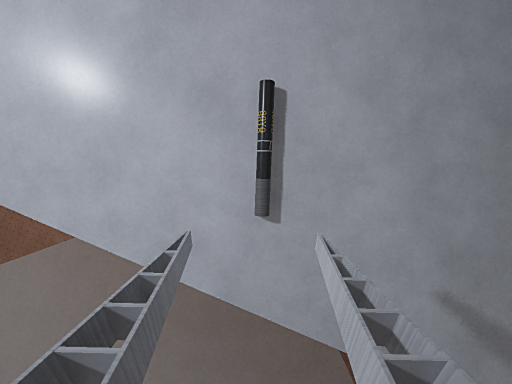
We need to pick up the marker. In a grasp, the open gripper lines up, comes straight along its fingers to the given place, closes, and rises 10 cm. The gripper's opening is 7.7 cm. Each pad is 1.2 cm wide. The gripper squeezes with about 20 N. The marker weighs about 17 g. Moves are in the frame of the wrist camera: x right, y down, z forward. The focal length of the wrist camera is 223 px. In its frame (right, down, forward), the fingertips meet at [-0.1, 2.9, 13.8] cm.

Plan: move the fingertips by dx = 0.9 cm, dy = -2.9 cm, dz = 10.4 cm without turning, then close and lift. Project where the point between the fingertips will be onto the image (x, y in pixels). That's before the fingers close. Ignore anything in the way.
[263, 192]

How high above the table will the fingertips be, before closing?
0.9 cm

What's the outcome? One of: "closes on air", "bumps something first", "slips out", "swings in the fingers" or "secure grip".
secure grip
